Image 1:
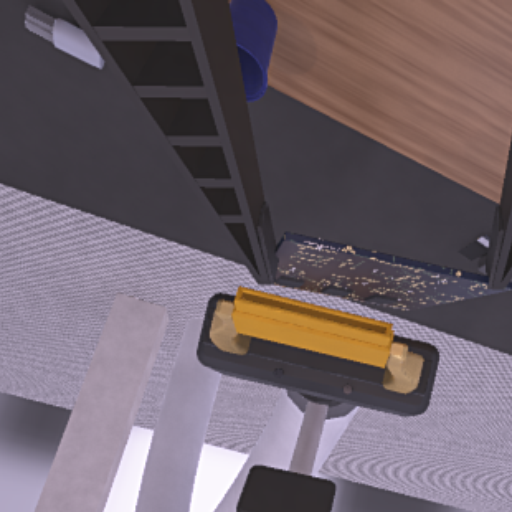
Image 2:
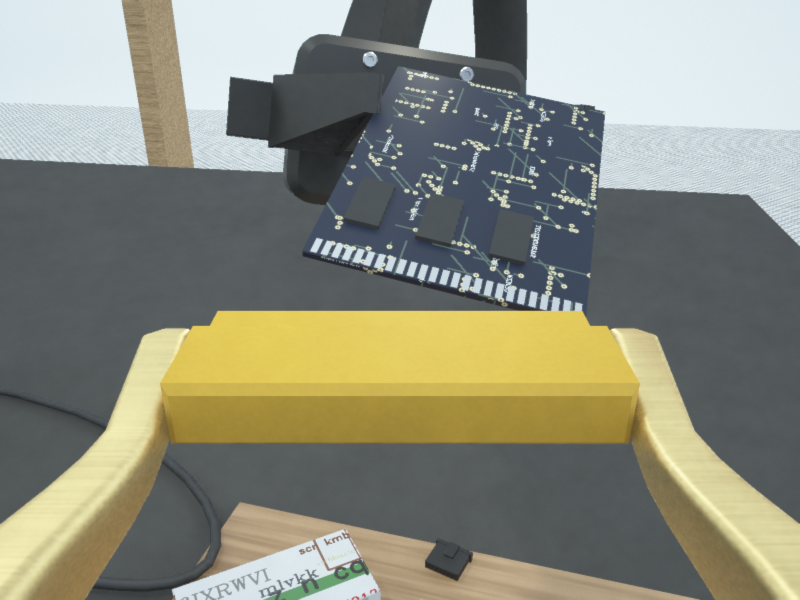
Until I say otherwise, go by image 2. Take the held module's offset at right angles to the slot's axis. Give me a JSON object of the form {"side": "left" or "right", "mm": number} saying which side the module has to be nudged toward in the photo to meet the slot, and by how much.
{"side": "left", "mm": 7.1}
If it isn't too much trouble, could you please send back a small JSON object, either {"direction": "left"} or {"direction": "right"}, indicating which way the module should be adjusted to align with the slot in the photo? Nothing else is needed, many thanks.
{"direction": "left"}
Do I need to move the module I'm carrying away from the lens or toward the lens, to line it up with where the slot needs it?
I need to move it toward the lens.
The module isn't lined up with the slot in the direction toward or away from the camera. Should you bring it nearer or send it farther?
Nearer
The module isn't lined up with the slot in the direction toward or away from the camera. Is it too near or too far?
Too far
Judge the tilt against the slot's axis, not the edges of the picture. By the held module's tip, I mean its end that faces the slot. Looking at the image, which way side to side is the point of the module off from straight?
Left
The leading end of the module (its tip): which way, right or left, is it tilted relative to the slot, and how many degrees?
Left, 16°
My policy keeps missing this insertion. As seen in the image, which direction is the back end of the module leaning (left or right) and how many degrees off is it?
Right, 16 degrees
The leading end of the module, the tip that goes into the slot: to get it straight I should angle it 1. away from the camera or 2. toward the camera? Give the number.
2
